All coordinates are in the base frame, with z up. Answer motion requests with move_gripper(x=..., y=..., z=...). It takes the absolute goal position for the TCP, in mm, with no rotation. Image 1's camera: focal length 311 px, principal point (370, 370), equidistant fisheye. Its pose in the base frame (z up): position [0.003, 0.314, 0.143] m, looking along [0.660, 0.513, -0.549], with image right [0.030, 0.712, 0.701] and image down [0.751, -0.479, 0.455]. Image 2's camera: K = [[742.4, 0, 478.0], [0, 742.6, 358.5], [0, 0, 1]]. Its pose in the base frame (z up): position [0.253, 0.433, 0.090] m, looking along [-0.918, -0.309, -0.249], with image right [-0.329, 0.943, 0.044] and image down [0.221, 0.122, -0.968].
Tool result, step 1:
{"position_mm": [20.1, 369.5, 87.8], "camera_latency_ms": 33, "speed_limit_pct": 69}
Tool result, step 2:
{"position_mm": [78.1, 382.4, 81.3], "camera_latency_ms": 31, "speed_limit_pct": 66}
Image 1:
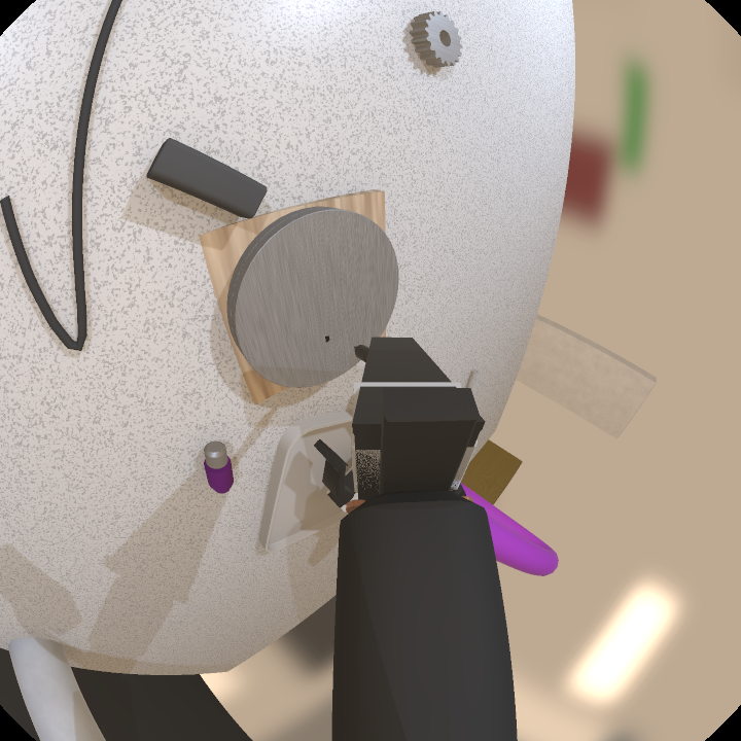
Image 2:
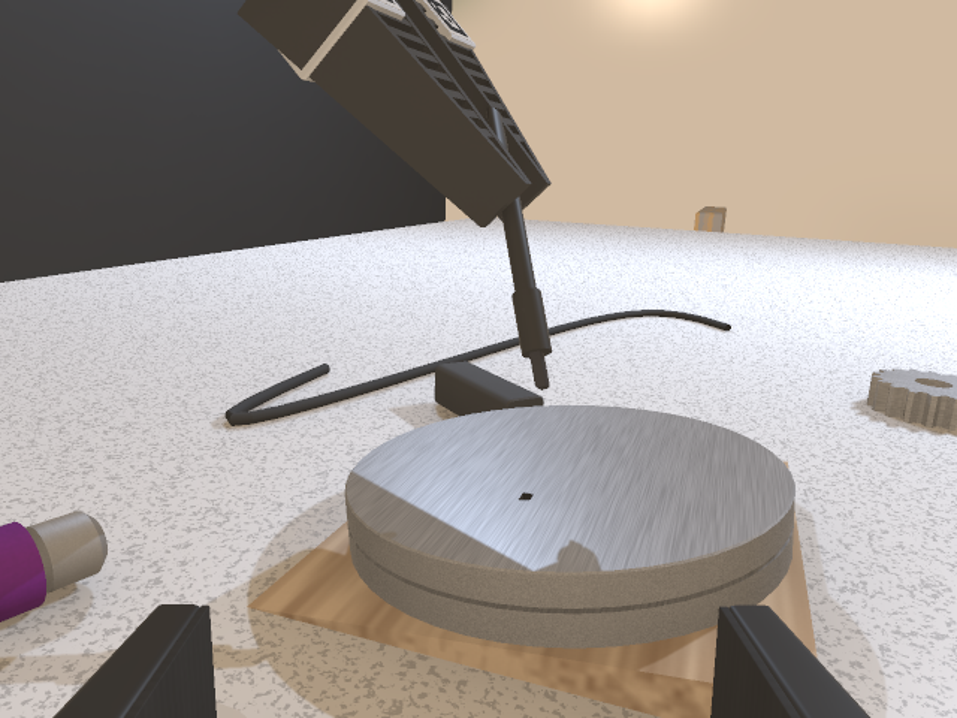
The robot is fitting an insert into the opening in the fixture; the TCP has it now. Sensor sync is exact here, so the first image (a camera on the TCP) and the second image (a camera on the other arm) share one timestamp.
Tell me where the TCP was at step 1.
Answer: [20.1, 369.5, 87.8]

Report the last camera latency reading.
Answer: 31 ms

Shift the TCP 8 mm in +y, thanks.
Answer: move_gripper(x=78.1, y=390.4, z=81.3)
